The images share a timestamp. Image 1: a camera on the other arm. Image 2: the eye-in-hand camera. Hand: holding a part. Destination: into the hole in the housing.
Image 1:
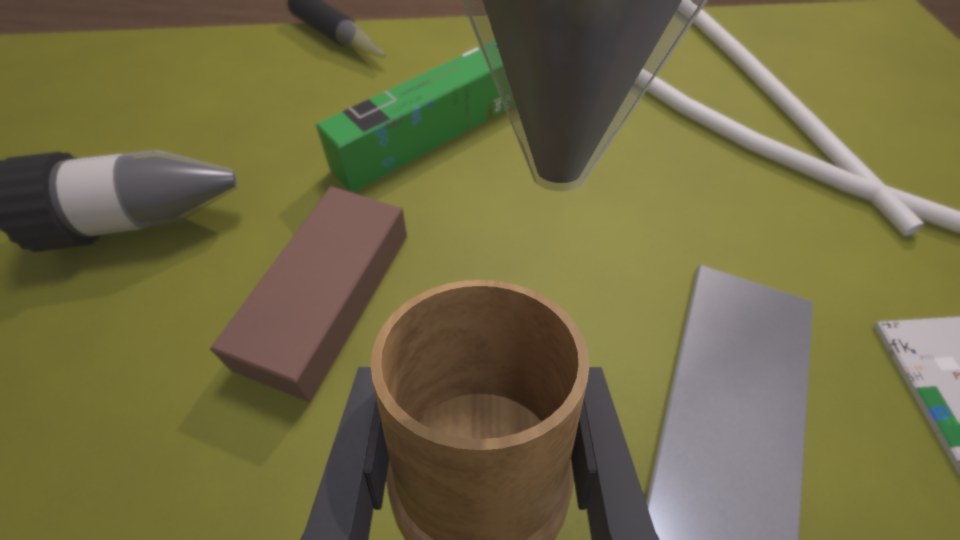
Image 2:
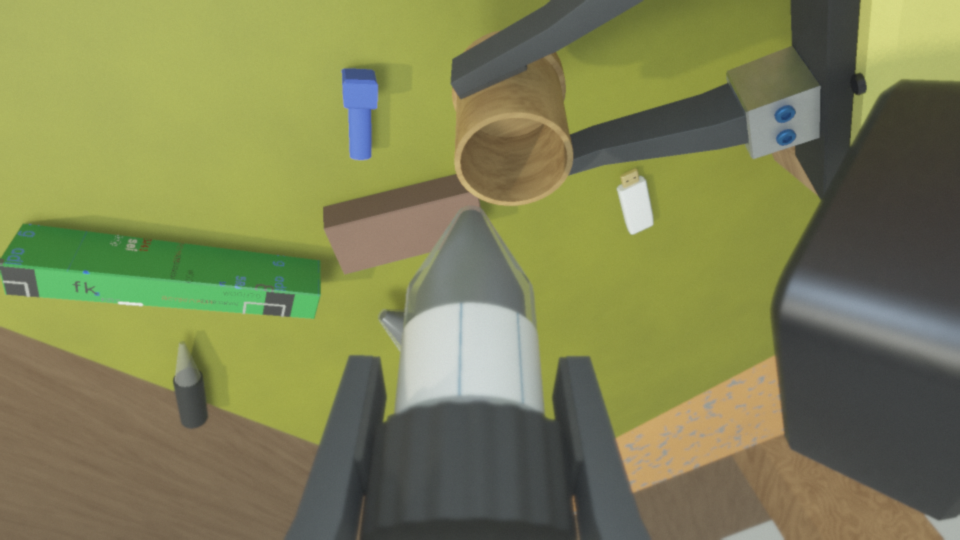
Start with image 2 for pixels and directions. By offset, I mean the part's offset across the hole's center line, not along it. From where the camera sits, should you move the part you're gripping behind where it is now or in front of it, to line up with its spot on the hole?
Behind
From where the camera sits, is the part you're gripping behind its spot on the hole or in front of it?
In front
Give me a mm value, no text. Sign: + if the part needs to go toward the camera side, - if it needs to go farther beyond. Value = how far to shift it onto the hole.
-6
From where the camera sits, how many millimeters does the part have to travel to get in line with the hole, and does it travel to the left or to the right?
10 mm, to the right
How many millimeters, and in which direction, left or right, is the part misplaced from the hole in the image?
10 mm, left
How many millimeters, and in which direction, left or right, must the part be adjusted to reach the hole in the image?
10 mm, right
